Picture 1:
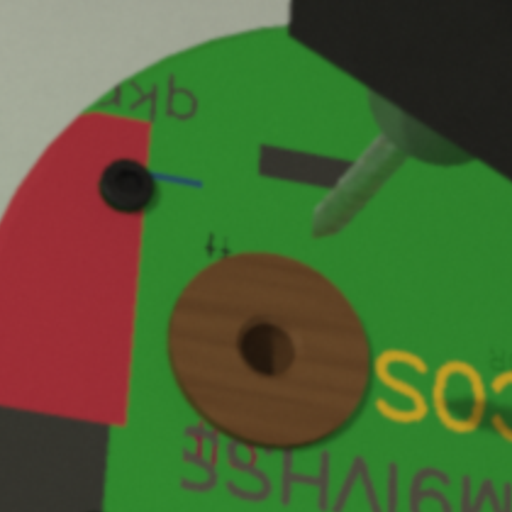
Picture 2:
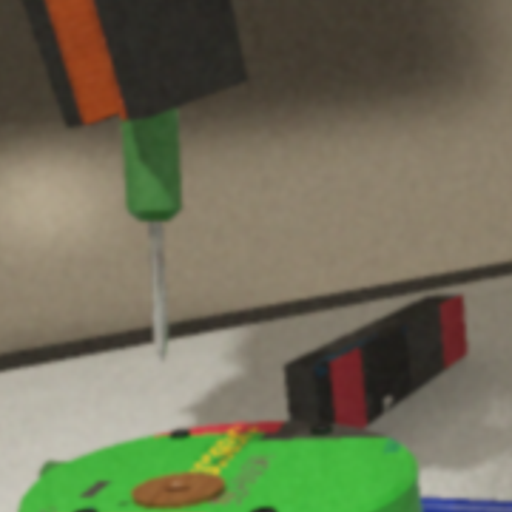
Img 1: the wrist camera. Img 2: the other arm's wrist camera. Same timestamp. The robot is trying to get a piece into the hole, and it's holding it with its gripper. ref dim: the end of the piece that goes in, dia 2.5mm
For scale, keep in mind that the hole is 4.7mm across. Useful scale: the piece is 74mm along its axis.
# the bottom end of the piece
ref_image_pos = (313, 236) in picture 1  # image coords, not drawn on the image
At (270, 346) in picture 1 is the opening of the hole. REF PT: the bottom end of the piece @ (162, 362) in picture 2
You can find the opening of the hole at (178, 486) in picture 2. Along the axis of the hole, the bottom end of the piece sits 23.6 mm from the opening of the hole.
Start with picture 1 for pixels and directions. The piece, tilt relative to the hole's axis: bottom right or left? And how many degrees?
0 degrees
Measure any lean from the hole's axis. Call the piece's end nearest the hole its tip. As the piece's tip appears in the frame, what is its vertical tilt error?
Tip tilted up
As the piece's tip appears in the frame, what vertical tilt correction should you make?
Tip tilted down
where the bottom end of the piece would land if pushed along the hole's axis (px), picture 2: (178, 493)
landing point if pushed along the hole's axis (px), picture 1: (226, 353)
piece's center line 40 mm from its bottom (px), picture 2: (150, 127)
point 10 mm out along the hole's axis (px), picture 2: (171, 433)
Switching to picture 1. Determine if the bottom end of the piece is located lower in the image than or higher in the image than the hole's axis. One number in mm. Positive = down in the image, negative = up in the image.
0.9
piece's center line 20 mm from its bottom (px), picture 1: (403, 135)
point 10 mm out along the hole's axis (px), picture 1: (307, 299)
